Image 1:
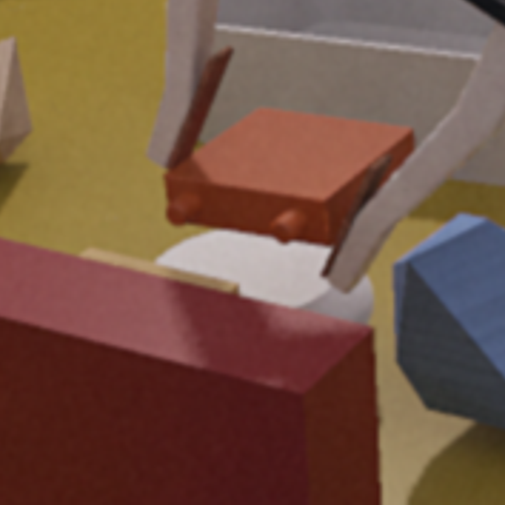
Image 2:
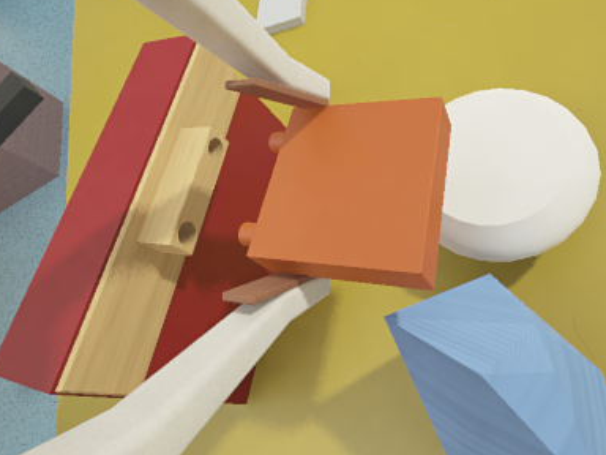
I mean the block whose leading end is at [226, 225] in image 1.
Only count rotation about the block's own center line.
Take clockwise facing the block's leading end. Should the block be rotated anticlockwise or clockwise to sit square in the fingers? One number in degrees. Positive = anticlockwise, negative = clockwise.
-29
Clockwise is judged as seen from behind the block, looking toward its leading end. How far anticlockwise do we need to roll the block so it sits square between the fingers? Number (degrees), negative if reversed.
29
